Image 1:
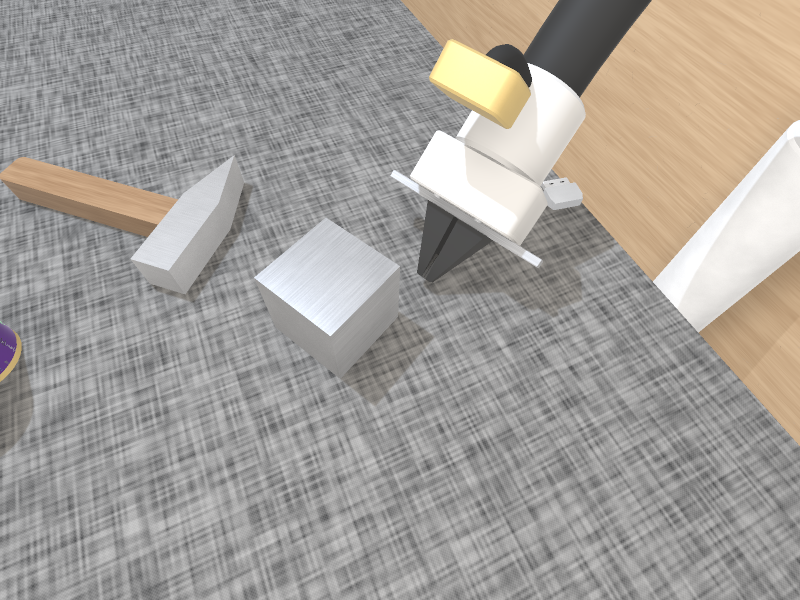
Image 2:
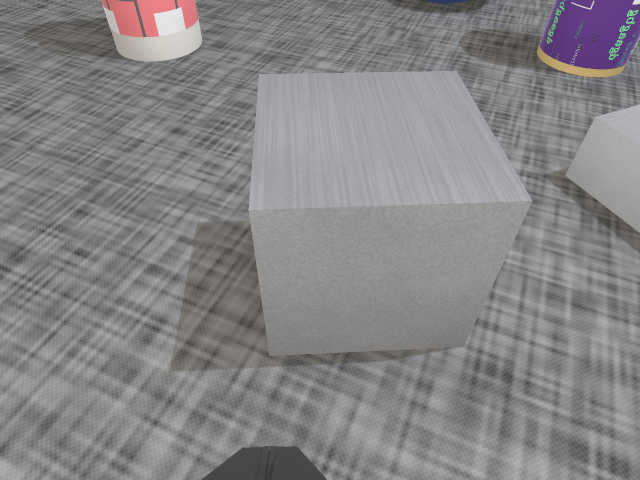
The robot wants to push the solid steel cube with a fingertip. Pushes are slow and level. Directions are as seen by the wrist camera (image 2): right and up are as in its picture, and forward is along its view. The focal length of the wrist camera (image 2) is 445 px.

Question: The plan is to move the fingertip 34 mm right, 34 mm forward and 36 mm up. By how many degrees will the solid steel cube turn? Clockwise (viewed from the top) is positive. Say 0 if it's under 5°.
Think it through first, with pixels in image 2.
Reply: The push goes from [270, 453] to [386, 292].
In image 2, it goes mostly up.
The center of mass is at [363, 213]. Projected to the push's height, it's at [358, 255].
The push's line passes right of the center of mass.
Pushing up, right of the center of mass, turns it counterclockwise.
Answer: -11

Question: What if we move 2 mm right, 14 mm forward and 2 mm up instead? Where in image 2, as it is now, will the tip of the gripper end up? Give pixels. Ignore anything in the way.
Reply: [283, 420]

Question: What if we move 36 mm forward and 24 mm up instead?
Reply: [282, 326]

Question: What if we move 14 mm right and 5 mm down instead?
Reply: [329, 472]

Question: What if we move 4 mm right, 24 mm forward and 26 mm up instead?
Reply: [293, 329]
